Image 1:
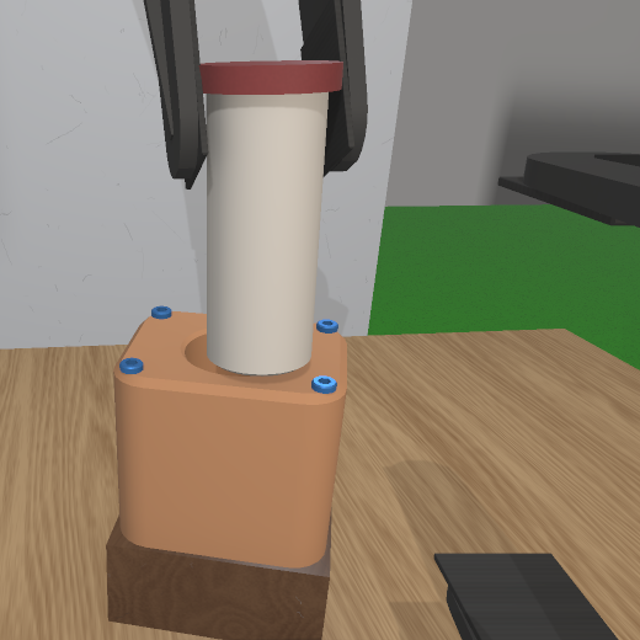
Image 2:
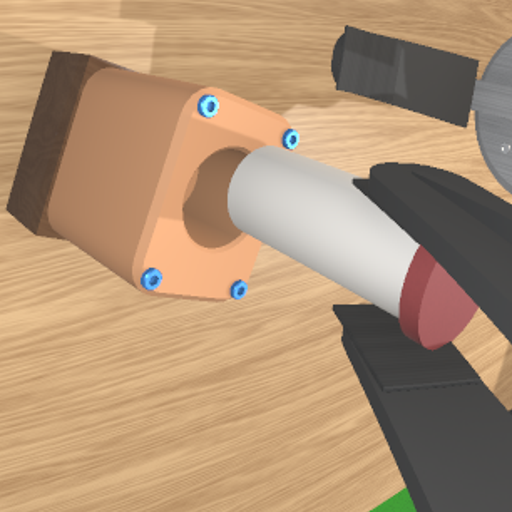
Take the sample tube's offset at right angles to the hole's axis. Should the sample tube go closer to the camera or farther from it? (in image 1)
Farther
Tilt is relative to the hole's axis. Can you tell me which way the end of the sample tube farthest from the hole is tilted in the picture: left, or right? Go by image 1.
Left
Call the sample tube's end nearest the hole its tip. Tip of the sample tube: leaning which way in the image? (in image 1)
Right
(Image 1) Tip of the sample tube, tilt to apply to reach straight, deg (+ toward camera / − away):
-3°
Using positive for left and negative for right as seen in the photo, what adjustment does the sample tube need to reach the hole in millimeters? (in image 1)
+5 mm
